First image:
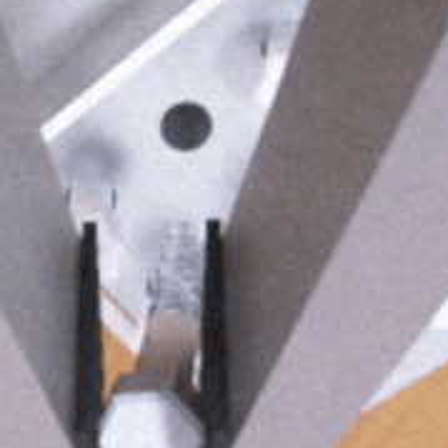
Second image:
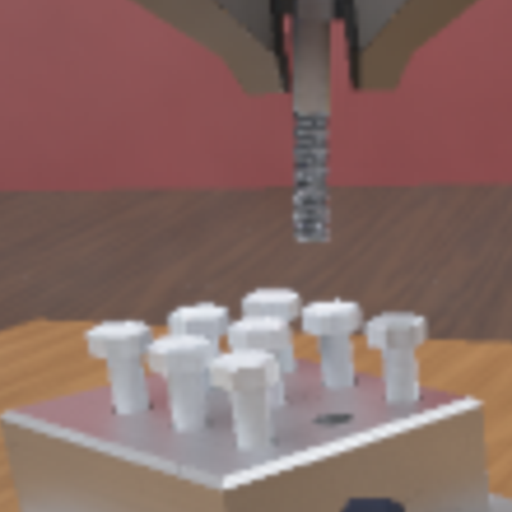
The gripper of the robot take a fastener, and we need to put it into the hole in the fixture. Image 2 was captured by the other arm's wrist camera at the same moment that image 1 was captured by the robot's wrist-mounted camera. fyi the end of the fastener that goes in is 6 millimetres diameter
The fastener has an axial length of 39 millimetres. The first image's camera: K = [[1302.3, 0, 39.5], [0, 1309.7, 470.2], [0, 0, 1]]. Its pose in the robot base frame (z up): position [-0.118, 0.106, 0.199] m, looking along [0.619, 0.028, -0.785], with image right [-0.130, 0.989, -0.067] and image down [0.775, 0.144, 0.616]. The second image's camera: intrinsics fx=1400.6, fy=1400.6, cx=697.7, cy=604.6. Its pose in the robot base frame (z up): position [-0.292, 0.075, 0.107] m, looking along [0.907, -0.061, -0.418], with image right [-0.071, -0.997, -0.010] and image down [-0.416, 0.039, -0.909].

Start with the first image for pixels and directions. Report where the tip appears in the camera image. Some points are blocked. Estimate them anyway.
(191, 243)
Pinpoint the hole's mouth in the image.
(186, 126)
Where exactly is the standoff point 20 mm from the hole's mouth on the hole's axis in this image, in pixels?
(189, 195)
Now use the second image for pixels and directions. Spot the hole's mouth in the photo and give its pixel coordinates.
(332, 419)
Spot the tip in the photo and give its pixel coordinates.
(310, 239)
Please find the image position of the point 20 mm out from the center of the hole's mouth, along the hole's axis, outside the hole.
(319, 306)
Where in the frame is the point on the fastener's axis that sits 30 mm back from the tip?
(311, 48)
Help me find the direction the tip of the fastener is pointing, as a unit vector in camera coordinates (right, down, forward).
[-0.11, 0.91, 0.41]
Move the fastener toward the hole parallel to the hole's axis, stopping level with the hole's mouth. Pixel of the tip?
(332, 418)
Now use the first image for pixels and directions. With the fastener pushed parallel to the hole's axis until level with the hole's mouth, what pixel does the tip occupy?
(185, 129)
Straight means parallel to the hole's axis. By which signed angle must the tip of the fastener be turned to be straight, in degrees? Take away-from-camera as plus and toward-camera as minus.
-2°
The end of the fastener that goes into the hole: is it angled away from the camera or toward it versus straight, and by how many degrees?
Away from the camera, 2°
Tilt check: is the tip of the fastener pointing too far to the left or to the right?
right
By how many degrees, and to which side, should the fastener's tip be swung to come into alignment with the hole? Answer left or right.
7 degrees, left
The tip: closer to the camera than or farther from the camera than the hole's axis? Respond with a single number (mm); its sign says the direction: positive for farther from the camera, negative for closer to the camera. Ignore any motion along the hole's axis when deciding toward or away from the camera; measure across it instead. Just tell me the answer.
0.3
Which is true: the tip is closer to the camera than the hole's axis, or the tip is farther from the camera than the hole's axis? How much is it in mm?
Farther, 0.3 mm
